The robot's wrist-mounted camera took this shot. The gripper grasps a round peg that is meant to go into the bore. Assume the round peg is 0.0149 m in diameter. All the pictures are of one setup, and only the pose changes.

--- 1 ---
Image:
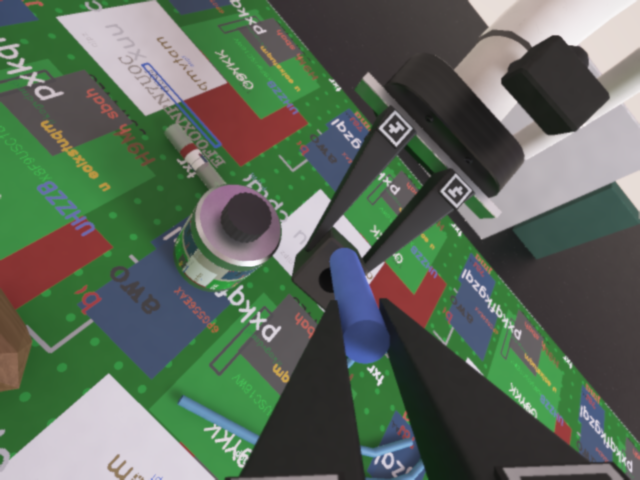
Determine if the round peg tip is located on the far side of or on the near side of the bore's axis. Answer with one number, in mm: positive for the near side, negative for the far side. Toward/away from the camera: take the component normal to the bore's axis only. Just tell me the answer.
12.1
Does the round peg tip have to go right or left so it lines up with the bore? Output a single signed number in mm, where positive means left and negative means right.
8.4
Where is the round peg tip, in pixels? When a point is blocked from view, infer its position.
[344, 261]
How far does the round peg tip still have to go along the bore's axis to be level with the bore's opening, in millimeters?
10.9 mm

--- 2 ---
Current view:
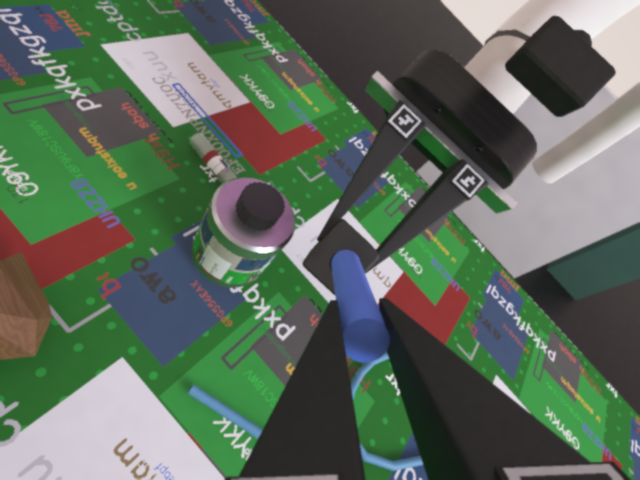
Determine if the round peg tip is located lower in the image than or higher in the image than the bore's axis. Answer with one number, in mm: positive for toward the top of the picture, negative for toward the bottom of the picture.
2.3
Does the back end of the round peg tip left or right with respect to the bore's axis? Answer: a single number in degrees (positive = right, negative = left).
3.6
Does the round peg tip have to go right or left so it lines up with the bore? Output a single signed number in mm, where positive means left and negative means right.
1.1
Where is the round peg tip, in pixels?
[345, 263]
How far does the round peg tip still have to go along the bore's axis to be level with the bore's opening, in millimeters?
Unclear when looking along the axis: probably 0 to 19 mm. A look from the side would settle it.

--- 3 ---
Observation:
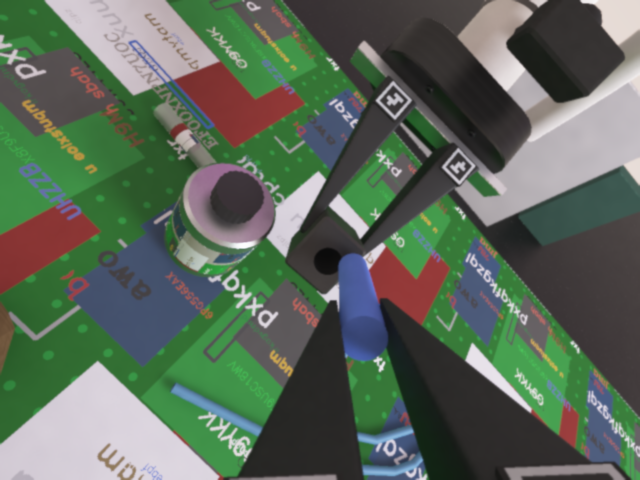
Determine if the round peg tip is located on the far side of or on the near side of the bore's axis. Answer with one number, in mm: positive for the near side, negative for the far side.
-4.9
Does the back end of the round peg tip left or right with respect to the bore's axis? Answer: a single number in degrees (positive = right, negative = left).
-2.7
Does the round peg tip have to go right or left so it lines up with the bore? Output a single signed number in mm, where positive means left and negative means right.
12.1
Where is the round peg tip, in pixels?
[352, 267]
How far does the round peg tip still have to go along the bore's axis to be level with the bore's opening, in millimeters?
3.5 mm

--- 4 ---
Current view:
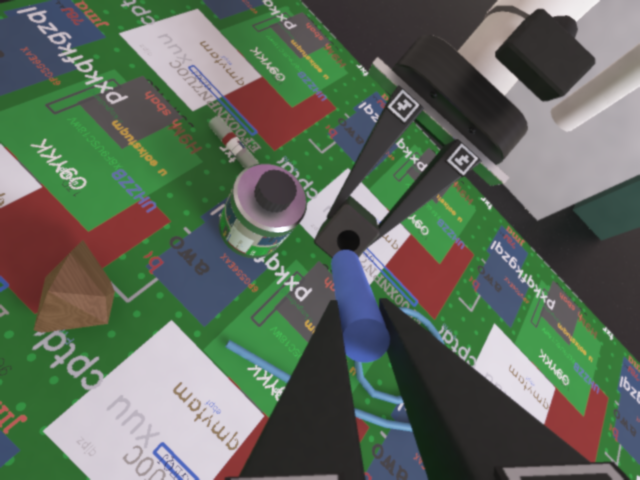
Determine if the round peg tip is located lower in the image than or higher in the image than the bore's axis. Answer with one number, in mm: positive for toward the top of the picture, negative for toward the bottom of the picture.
0.0
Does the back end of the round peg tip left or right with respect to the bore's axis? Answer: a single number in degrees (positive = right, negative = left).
6.6
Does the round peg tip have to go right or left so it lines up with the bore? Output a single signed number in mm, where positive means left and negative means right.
0.0
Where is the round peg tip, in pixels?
[345, 263]
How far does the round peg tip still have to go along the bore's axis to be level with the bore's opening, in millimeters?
Unclear when looking along the axis: probably 31 to 56 mm. A look from the side would settle it.

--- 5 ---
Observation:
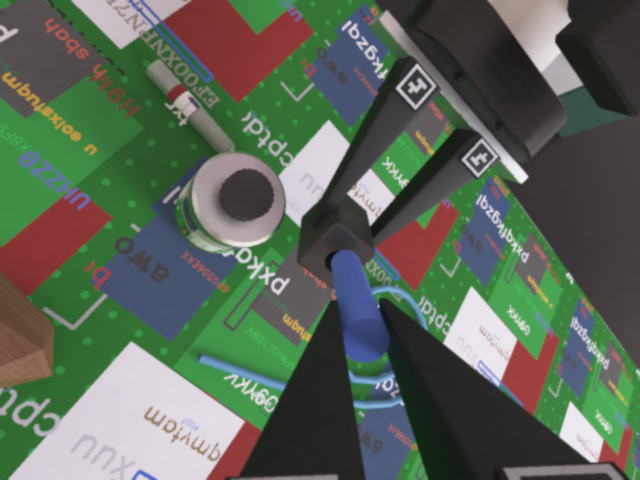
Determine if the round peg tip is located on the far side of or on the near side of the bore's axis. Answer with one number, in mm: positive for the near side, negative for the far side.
4.0
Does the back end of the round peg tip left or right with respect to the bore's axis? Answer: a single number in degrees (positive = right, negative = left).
2.6
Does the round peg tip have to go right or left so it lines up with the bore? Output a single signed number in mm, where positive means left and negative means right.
3.7
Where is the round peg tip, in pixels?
[345, 263]
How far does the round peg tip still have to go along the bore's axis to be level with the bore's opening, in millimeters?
7.4 mm
